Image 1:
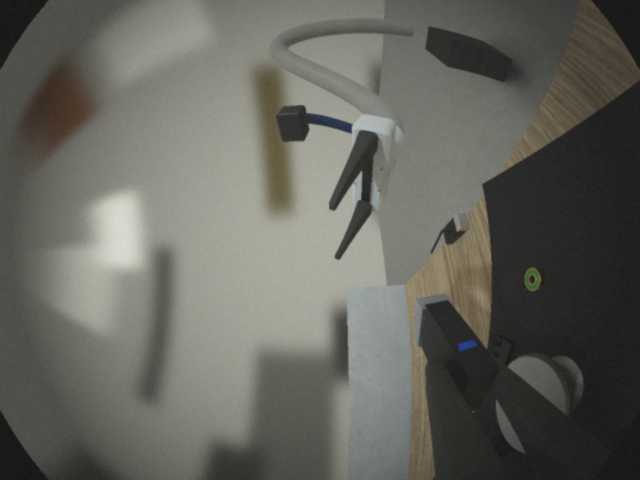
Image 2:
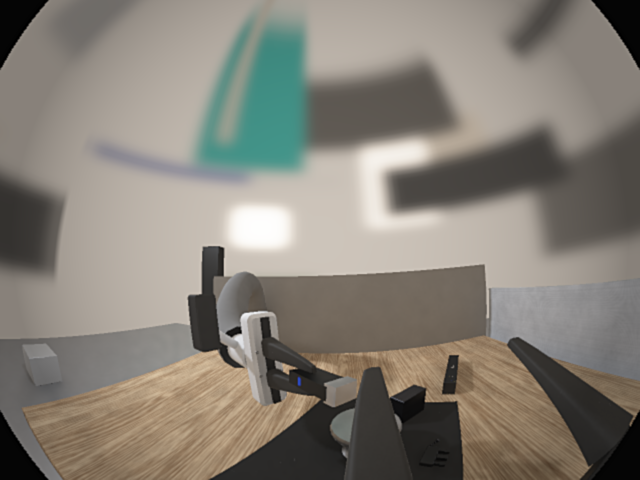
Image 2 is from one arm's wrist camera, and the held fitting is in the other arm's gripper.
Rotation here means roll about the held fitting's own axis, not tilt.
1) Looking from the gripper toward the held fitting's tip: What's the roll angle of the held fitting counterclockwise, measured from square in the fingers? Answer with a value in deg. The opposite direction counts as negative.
8

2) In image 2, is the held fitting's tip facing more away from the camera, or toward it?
toward

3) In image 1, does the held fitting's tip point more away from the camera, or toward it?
away

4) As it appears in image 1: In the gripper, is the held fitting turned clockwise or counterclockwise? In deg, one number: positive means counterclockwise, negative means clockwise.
8
